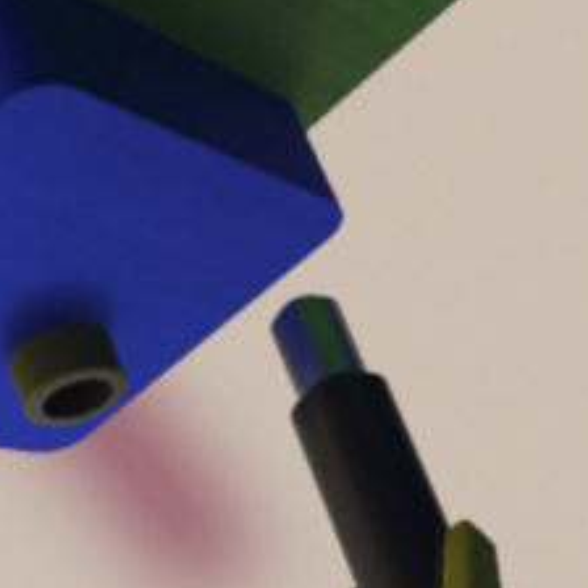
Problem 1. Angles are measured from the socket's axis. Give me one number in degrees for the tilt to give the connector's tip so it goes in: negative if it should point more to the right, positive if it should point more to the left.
+1.9°

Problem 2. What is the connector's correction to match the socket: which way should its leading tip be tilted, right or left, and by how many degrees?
Left, 1.9 degrees

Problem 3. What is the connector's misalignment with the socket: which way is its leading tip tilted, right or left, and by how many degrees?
Right, 1.9 degrees

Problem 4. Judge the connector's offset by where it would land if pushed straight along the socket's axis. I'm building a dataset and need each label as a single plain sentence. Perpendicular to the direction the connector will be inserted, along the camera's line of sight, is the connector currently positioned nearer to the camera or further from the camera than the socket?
It is positioned nearer to the camera.

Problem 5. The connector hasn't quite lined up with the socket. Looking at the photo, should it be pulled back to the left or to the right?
It should be pulled back to the left.

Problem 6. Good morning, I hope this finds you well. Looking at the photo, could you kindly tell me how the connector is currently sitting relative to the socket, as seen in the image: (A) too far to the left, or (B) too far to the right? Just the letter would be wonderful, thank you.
B

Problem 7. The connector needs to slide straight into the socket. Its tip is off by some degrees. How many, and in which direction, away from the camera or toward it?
4.1 degrees, away from the camera.

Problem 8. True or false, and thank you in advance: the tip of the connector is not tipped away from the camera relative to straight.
False
